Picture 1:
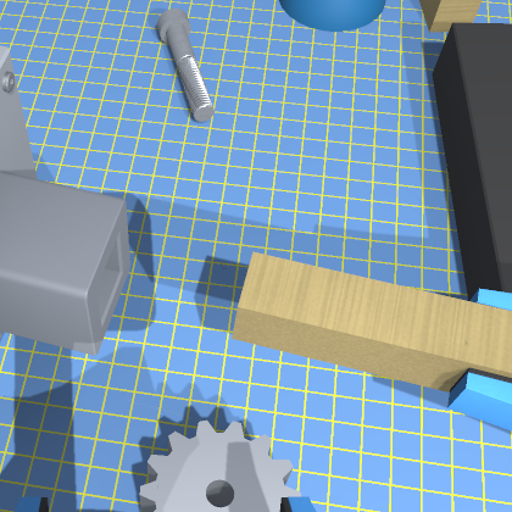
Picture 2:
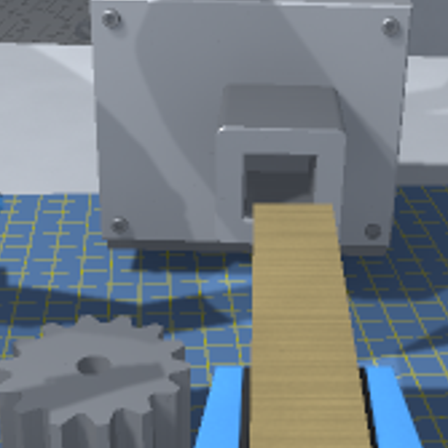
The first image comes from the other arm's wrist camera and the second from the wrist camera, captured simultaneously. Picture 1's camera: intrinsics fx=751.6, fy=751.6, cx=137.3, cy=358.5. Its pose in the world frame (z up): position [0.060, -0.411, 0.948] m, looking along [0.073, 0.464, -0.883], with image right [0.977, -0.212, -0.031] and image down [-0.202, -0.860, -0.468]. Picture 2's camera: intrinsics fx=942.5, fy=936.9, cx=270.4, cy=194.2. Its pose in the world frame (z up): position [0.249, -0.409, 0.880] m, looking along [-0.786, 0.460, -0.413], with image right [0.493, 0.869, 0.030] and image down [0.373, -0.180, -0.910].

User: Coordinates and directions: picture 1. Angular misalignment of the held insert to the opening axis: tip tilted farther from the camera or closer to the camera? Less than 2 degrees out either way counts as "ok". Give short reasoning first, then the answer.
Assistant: If it were straight, the held insert would be seen about 87° from end-on
It's seen about 88° from end-on
Its tail end leans 88 - 87 = 1° farther from the camera, so its tip points closer to the camera
=> ok

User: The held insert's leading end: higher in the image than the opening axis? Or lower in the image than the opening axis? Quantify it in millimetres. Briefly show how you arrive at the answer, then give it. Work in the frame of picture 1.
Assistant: Tip at (242, 296), opening at (110, 280)
Gap along the axis ≈ 33.8 mm
Pushed straight in, it lands at (112, 264)
Its miss has a component of 15.2 px up in the image
Scale that way ≈ 3.92 px/mm
Offset = 15.2 / 3.92 = 3.9 mm
=> Higher, 3.9 mm

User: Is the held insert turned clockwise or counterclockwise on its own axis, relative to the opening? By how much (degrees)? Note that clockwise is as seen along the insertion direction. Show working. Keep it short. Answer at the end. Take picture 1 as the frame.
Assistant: Across its tip, its midline runs from (234, 323) to (249, 269)
Matched to the opening, that would run from (234, 322) to (249, 270)
So it's rolled about 2° counterclockwise
=> Counterclockwise, 2 degrees

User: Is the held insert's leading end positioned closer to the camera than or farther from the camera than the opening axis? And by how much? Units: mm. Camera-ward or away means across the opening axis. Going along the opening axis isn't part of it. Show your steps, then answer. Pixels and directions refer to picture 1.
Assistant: Picture 1: tip at (242, 296), opening at (110, 280)
Picture 2: tip at (292, 238), opening at (279, 188)
Let g be the gap along the axis, d the offset away from picture 1's camera, and s the offset downward in picture 1
s ≈ -3.9 mm
In picture 1 it looks 32.5 mm out along the axis: 0.97 g + 0.22 d = 32.5
In picture 2 it looks 10.5 mm out along the axis: 0.41 g + 0.8 d + 0.45 s = 10.5
Solving: g = 34.0 mm, d = -2.1 mm
=> Closer, 2.1 mm
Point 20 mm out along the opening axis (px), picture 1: (185, 298)
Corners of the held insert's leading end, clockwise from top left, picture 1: (252, 251), (246, 286), (231, 338), (237, 306)
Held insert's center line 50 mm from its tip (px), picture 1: (448, 345)
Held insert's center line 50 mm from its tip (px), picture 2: (302, 385)
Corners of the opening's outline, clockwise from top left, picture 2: (245, 155), (316, 157), (313, 221), (244, 219)
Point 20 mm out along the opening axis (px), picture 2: (280, 225)
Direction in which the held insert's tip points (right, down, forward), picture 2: [-0.01, -0.43, 0.90]
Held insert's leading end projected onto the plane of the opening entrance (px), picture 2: (289, 174)
